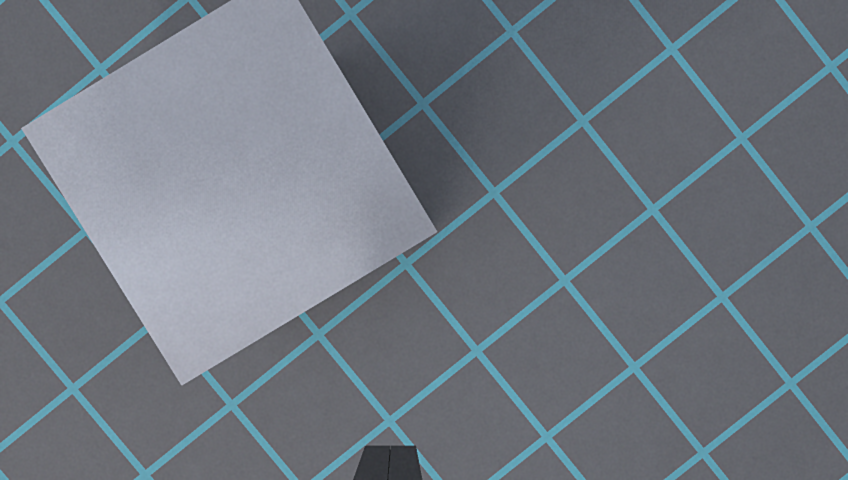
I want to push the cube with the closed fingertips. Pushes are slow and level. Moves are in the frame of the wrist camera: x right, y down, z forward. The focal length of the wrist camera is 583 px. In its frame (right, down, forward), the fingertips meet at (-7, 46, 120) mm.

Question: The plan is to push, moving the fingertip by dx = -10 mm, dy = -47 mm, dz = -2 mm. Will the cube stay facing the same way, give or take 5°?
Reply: No

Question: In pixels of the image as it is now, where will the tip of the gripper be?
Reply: (342, 234)

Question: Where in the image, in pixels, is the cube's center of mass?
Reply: (269, 188)
